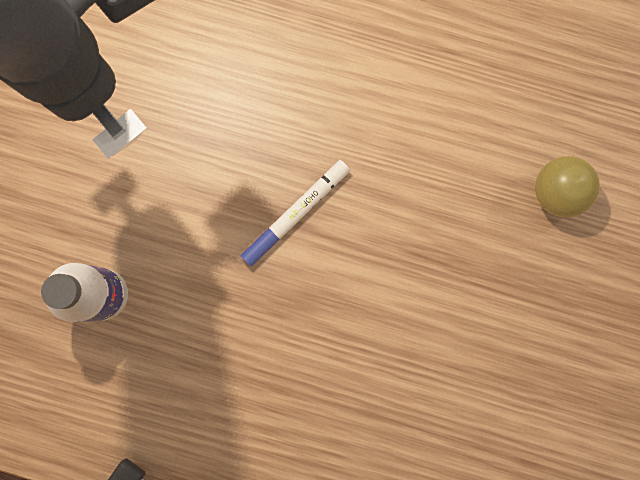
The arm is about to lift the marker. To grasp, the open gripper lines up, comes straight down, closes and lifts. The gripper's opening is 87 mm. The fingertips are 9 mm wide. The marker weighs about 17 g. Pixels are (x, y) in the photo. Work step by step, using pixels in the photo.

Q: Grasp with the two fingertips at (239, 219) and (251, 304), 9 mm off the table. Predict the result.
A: Way in: clear.
The fingers overlap it by 7 mm from their tips.
They meet a corner or a slope.
That's too steep for friction to hold.
Answer: It slips out as the fingers close.
